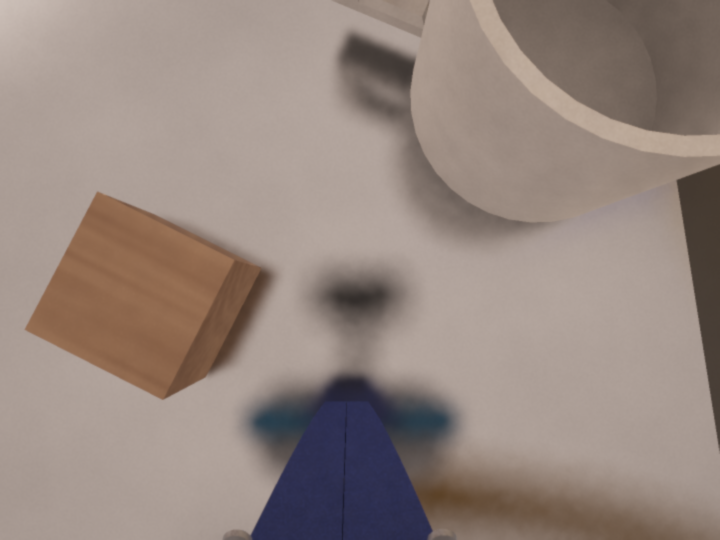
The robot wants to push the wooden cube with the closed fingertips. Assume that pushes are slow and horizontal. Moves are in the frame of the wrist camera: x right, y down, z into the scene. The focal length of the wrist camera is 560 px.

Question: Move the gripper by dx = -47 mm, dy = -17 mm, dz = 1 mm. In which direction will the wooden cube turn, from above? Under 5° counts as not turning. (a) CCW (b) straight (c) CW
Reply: c

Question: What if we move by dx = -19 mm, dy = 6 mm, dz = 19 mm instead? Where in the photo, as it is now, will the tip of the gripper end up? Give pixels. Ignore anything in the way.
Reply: (282, 412)
